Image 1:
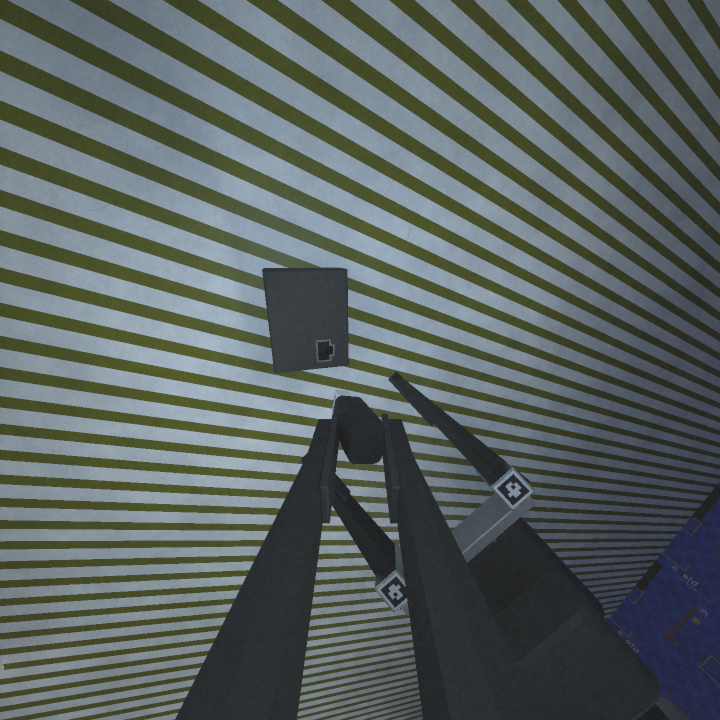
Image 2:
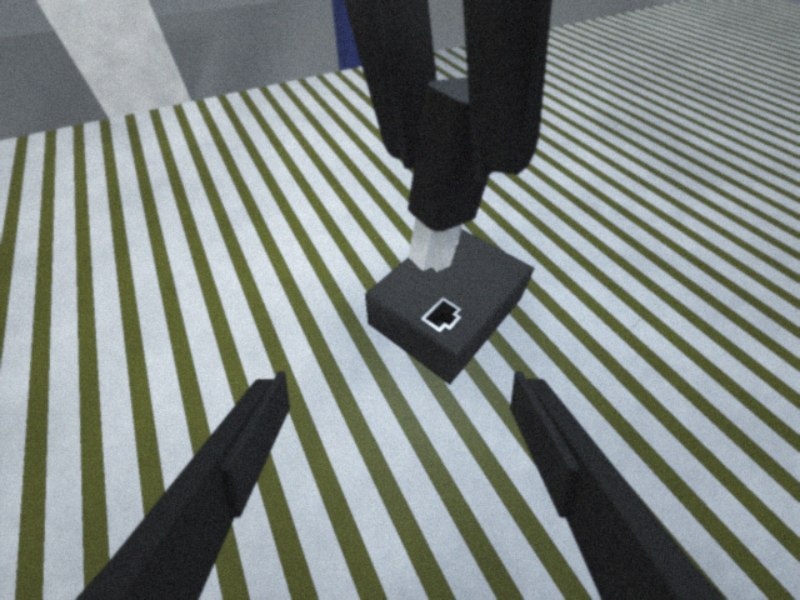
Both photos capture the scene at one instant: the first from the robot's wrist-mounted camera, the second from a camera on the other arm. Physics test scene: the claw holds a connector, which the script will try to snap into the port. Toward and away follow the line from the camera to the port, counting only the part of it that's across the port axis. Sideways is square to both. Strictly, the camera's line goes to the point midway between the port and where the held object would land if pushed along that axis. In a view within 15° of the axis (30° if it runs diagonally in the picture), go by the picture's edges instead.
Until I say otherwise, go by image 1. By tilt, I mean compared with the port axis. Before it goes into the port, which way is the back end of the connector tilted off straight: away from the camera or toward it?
The back end is tilted 7° toward the camera.
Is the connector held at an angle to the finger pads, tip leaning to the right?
no
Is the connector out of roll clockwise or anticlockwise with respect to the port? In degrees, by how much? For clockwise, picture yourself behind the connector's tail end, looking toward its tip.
clockwise, 13°
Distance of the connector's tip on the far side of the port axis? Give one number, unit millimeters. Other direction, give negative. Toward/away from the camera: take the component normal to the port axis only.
12.5
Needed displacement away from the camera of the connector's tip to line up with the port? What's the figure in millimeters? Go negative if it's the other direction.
-12.5
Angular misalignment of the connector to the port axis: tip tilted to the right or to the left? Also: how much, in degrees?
left, 4°
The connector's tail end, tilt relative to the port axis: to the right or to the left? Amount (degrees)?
right, 4°
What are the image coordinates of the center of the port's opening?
(323, 350)
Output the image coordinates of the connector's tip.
(339, 401)
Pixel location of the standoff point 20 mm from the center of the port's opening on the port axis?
(329, 362)
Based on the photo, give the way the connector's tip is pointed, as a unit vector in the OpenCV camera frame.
[-0.29, -0.20, 0.94]
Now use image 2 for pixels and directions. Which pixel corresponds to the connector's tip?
(430, 258)
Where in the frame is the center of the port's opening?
(441, 314)
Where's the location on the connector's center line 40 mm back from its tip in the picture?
(465, 111)
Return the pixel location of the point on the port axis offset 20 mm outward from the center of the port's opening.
(446, 281)
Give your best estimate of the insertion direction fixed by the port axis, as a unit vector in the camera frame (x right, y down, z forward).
[-0.01, 0.61, 0.79]
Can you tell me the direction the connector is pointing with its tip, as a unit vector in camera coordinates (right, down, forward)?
[-0.12, 0.68, 0.72]
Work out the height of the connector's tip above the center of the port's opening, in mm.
42.1 mm
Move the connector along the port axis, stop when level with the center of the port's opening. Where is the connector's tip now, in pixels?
(422, 336)
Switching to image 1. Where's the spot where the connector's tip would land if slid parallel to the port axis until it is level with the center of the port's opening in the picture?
(325, 370)
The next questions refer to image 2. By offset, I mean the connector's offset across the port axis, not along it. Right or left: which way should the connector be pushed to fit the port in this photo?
It should be pushed to the right.
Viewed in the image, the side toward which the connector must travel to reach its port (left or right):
Right
